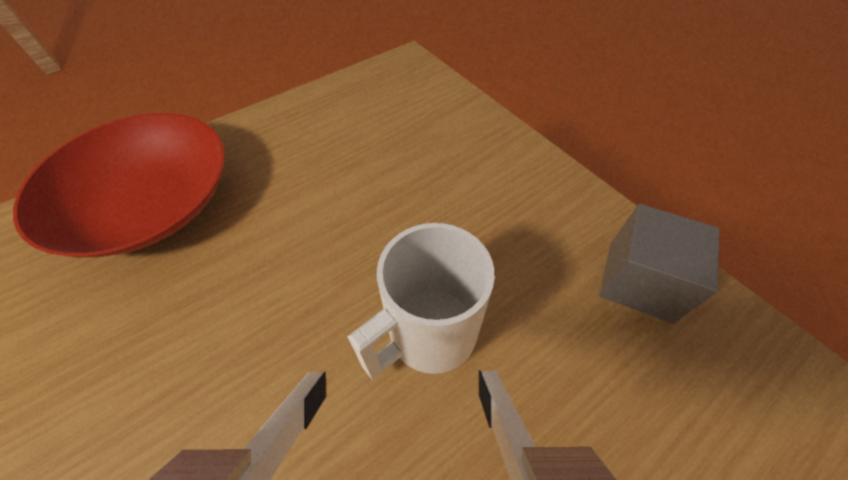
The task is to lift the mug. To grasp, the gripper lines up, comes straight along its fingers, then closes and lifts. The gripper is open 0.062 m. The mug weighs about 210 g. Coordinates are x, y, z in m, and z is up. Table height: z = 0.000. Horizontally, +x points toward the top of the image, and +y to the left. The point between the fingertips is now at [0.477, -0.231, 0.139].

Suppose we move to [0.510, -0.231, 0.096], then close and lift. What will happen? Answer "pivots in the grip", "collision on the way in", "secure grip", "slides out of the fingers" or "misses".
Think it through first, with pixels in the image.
Open fingertips: [351, 341] and [464, 340]
Their height above the table: 0.096 m
Way in: clear.
Between the pads: nothing. They close 0.007 m short of it.
Answer: misses
